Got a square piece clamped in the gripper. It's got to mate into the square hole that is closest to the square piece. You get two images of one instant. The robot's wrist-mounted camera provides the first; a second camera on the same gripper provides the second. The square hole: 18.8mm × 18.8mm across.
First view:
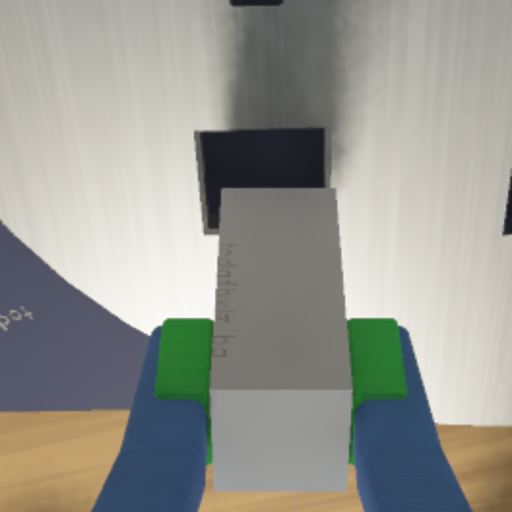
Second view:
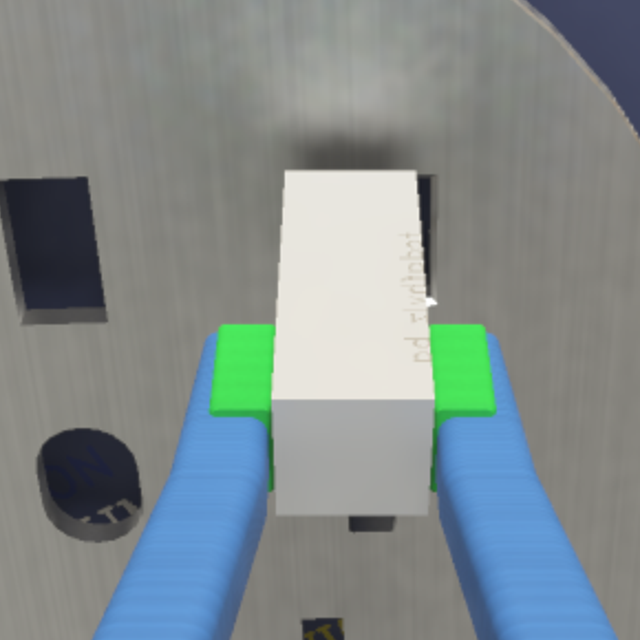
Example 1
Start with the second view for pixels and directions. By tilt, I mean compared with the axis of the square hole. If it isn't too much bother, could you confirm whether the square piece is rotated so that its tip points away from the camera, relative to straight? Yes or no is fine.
No
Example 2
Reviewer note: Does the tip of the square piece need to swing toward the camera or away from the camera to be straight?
The tip needs to swing 7° away from the camera.
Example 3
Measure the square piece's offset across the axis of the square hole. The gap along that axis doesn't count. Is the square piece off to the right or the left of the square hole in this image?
The left
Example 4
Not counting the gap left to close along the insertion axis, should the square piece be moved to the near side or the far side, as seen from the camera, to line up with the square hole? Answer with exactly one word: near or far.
far
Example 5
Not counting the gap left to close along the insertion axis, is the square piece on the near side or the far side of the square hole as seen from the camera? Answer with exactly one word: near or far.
near
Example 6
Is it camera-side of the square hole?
Yes.
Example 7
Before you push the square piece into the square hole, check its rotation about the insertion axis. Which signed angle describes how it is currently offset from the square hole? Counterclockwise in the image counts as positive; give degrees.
-2°
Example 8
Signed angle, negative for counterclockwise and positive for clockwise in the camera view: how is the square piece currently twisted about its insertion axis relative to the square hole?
2°
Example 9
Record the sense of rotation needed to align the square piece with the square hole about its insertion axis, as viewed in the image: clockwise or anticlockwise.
anticlockwise
